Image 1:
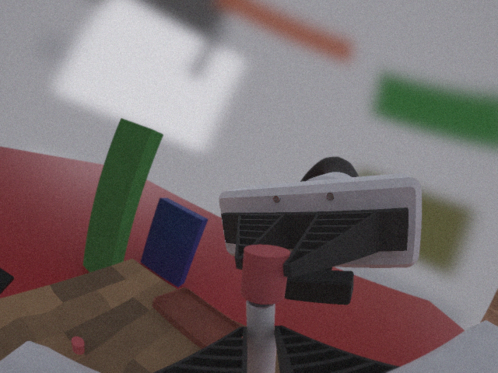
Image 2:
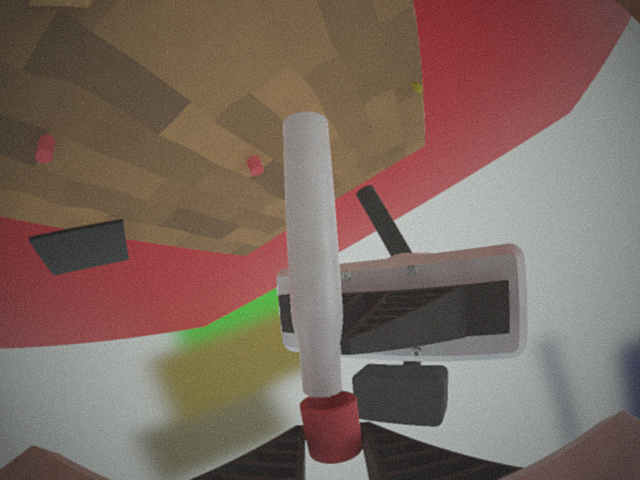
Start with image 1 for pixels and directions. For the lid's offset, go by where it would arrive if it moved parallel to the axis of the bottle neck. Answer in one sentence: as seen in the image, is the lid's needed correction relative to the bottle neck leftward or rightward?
Its needed correction is leftward.
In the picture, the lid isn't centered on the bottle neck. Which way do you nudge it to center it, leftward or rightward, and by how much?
Leftward, 0.8 mm
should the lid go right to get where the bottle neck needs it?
no
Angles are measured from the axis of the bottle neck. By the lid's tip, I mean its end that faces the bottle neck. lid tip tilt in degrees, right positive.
-5
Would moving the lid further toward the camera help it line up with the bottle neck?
No
